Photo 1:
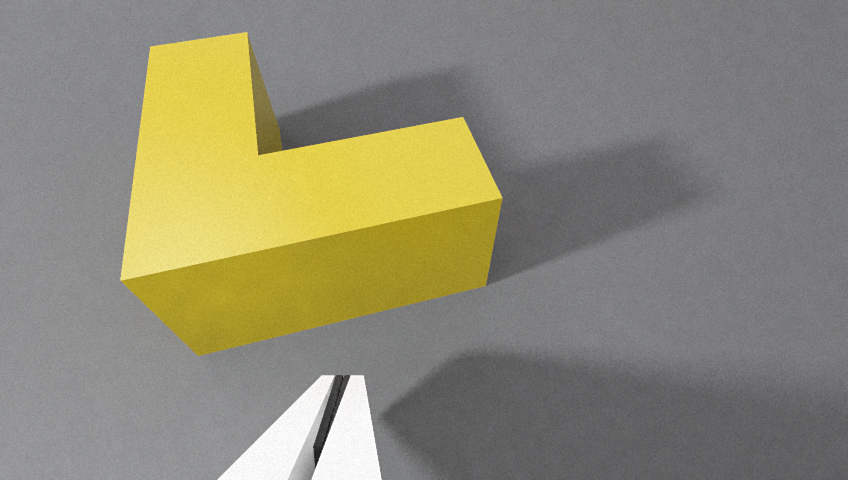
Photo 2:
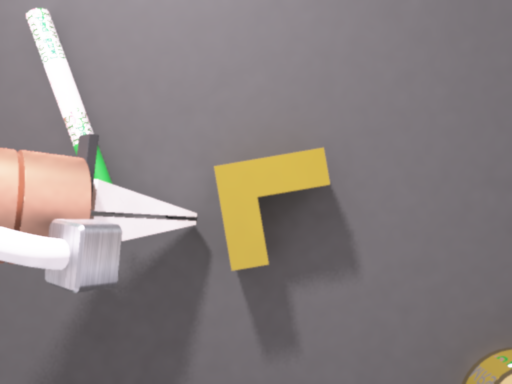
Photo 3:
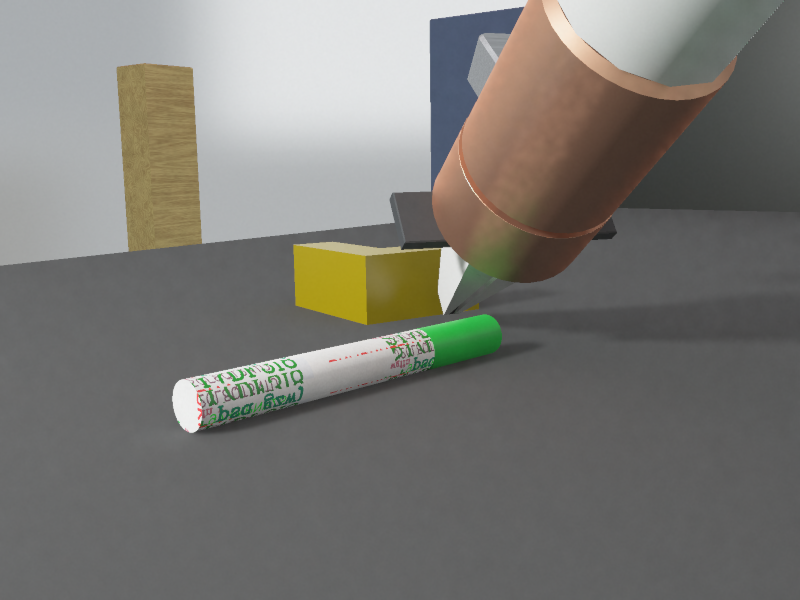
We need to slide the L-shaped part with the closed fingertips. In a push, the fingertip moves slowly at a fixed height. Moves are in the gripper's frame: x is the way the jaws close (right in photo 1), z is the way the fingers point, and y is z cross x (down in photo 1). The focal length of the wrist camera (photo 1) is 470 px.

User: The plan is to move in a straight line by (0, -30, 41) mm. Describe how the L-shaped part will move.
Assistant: It slides, and turns counterclockwise by about 25° (seen from above).
